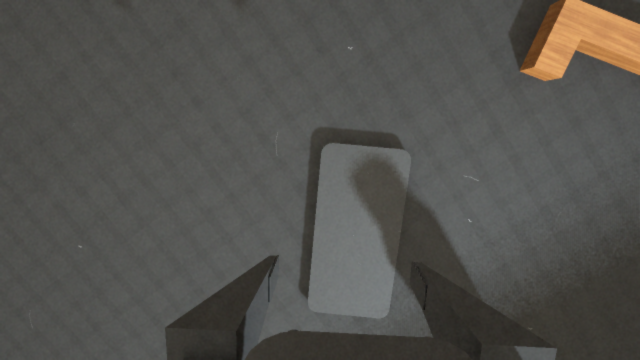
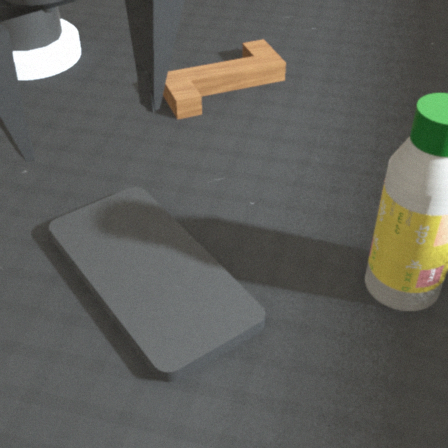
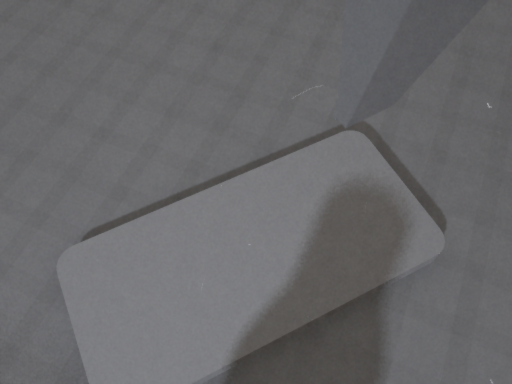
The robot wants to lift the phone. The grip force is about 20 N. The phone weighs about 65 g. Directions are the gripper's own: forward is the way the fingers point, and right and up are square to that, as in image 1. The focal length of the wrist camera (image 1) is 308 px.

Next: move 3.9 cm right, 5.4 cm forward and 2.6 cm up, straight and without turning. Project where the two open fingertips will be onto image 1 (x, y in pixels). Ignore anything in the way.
[352, 192] and [453, 197]

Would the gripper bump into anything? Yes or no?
No

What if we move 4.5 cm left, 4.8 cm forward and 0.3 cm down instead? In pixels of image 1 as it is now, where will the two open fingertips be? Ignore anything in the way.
[222, 233] and [321, 237]
